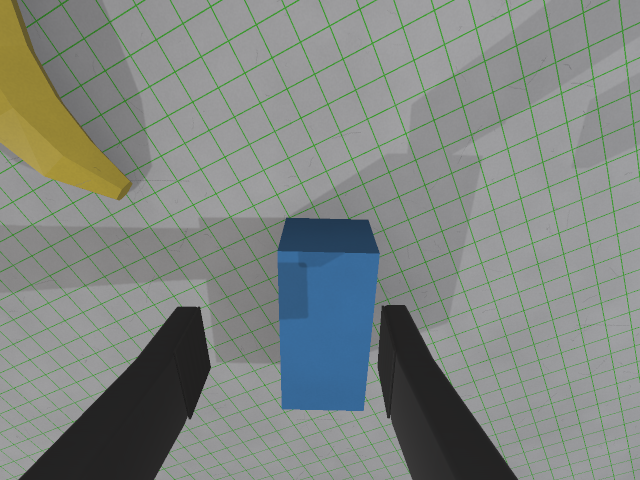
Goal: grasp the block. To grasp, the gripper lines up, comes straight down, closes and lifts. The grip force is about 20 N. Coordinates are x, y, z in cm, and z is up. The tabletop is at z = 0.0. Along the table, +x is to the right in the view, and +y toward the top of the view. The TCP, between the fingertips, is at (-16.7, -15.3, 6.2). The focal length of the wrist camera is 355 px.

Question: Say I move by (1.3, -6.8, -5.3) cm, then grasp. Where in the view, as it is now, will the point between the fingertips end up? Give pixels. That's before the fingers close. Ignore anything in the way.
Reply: (328, 374)

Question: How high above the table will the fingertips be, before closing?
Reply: 0.9 cm

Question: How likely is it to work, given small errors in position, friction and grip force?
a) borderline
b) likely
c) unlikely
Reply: b

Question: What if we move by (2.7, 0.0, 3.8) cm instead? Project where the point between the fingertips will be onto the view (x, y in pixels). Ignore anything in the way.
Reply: (406, 456)

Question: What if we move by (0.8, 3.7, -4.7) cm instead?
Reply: (317, 180)

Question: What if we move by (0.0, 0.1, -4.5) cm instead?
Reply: (300, 266)

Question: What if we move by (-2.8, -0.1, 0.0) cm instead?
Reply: (204, 340)
